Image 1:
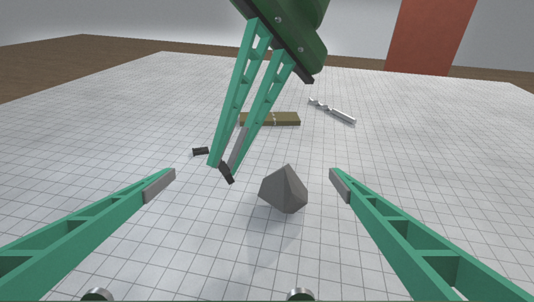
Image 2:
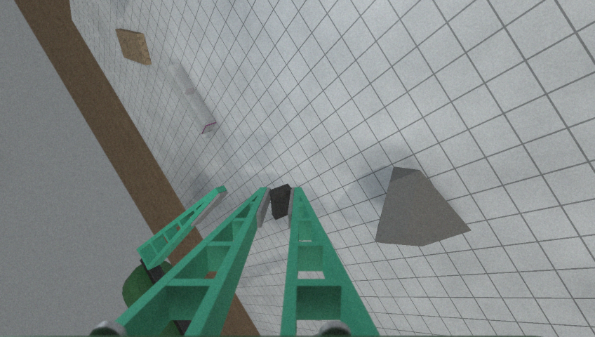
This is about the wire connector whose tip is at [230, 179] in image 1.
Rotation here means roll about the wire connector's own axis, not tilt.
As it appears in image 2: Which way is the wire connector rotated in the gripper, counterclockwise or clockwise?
Counterclockwise
